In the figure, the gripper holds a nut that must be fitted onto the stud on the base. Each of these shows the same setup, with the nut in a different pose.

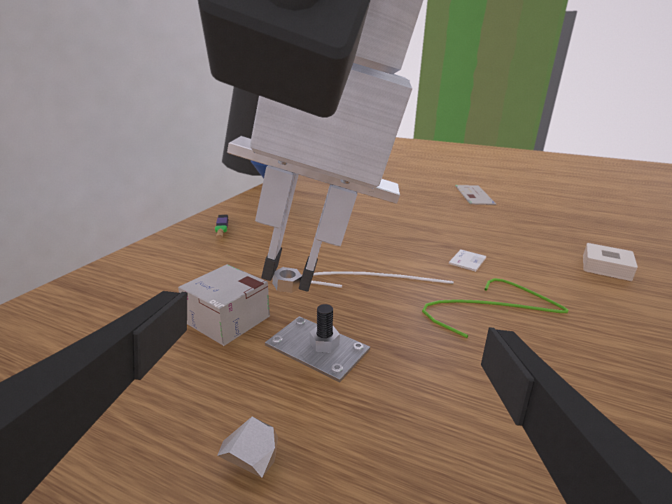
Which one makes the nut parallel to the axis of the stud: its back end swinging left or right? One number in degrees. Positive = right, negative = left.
-5

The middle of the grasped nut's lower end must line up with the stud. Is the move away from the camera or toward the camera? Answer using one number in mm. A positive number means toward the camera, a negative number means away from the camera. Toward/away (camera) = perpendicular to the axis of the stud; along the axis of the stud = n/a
22.8

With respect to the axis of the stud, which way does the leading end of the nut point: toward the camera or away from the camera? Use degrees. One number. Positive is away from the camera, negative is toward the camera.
1

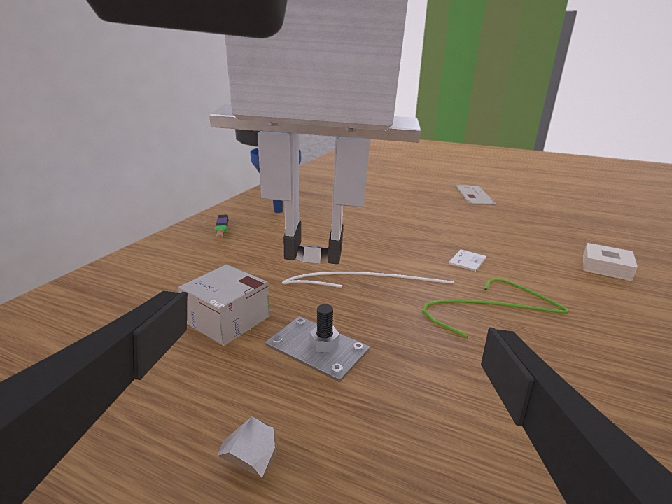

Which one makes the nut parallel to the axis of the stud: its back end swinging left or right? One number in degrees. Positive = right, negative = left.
-4

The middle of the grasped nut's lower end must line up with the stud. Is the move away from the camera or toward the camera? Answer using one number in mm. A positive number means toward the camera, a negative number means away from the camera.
1.4

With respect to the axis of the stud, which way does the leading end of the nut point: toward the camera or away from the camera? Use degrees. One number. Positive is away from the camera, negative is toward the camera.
-21

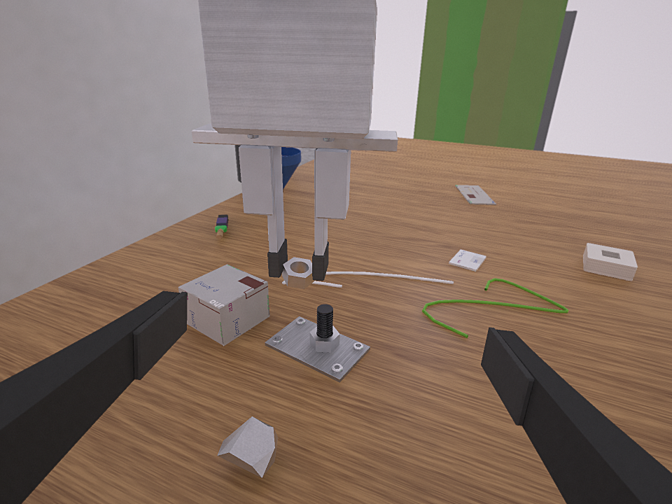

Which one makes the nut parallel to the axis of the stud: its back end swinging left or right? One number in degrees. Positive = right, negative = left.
-6

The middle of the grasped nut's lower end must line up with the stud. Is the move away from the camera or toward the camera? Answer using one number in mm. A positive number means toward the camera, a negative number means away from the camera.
-2.9

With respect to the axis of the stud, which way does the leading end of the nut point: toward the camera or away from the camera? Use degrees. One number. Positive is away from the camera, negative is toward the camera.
11

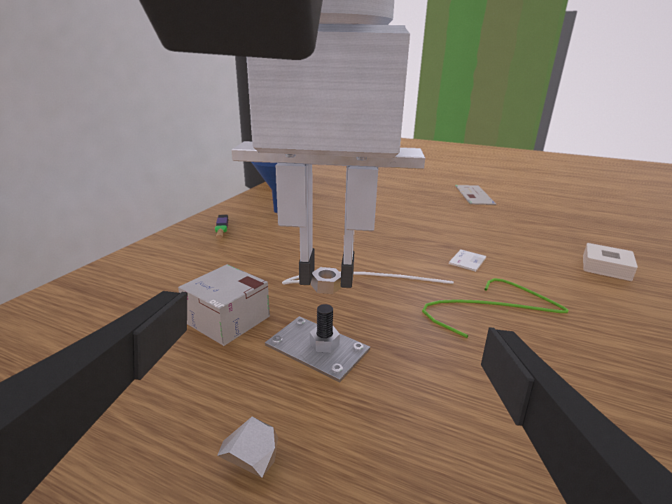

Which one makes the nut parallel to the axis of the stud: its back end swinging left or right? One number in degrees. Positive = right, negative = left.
-2

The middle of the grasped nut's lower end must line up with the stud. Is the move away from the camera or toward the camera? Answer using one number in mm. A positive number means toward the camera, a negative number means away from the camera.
5.3

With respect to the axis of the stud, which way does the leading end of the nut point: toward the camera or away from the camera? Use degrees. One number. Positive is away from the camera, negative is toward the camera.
0

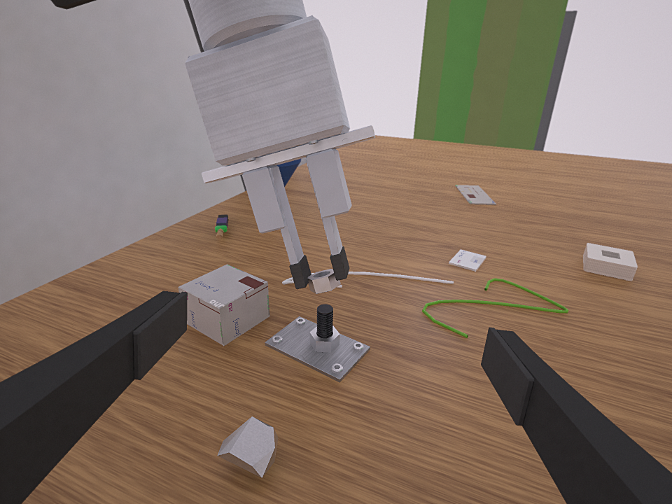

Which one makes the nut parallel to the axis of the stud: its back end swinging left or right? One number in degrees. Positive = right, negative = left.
16

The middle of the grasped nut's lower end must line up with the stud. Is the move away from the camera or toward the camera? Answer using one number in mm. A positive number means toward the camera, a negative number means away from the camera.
1.7

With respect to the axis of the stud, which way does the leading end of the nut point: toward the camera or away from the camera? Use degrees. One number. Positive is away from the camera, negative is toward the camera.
-14

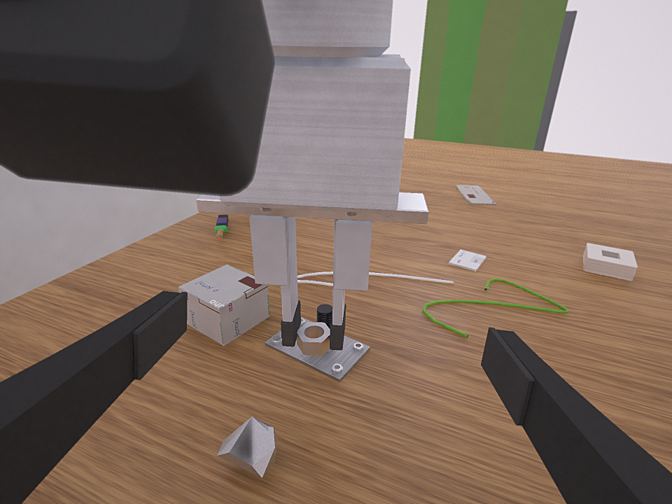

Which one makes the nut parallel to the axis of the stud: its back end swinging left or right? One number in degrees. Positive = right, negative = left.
2

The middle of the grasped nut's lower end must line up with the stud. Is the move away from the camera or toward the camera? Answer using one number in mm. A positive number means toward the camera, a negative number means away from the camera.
-34.4

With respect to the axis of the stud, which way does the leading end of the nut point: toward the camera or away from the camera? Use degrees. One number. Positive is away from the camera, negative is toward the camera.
1

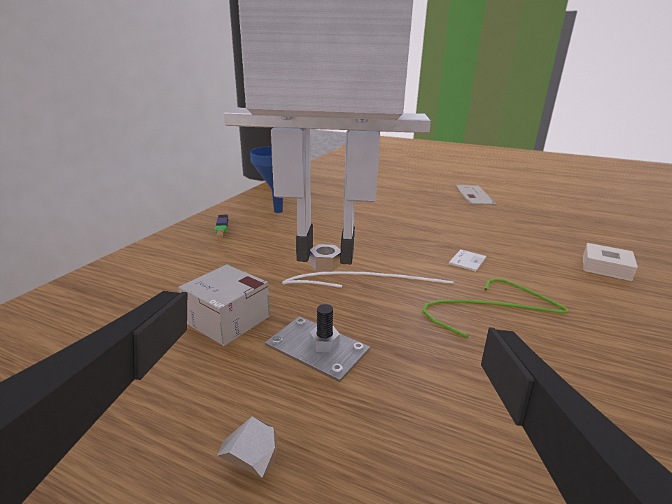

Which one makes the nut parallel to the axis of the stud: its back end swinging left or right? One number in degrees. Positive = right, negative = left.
0

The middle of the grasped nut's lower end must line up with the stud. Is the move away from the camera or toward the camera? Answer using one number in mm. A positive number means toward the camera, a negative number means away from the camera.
0.0

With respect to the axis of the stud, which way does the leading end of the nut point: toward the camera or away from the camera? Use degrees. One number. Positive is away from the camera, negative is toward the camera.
0

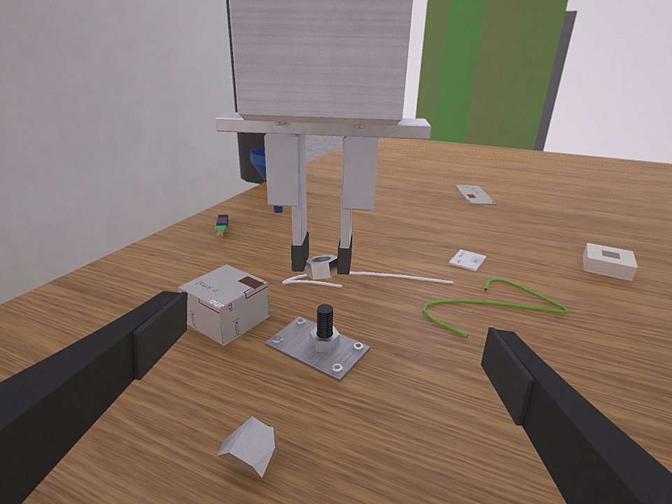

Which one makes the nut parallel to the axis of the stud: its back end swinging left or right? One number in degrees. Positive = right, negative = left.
9

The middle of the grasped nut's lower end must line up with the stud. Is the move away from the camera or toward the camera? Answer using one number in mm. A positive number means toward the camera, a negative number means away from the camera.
-10.4

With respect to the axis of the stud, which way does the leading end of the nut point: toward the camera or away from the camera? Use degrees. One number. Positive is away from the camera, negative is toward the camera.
-12
